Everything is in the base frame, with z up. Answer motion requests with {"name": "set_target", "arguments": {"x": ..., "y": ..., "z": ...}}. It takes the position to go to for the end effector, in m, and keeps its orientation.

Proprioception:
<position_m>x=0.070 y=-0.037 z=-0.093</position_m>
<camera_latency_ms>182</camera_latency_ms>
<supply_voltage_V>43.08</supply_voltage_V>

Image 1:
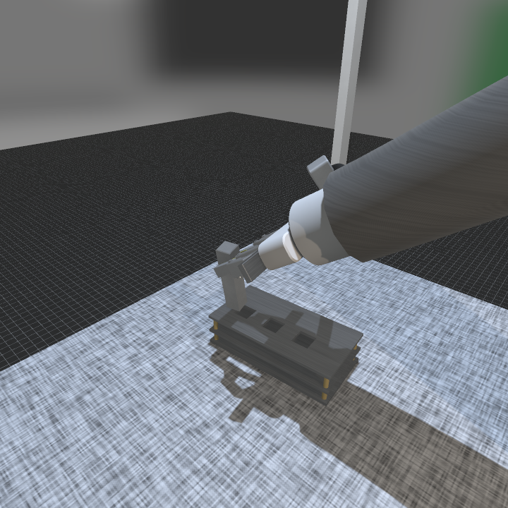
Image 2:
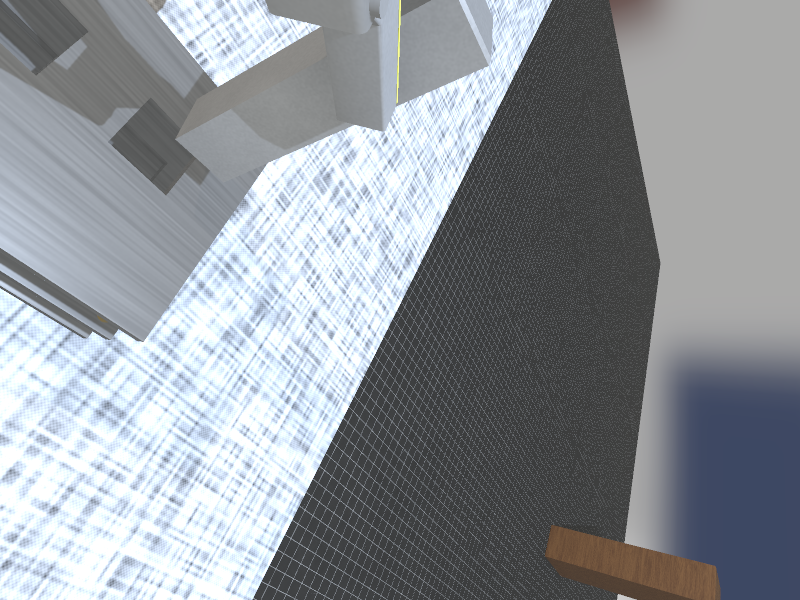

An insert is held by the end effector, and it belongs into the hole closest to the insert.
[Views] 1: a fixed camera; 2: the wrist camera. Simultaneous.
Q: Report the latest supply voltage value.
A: 43.08 V
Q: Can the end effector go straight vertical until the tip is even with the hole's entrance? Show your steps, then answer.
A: Now at x=0.070 y=-0.037 z=-0.093
Move by x=0.000 y=0.000 z=-0.011
x: 0.070 + 0.000 = 0.070
y: -0.037 + 0.000 = -0.037
z: -0.093 - 0.011 = -0.104
So: {"name": "set_target", "arguments": {"x": 0.070, "y": -0.037, "z": -0.104}}
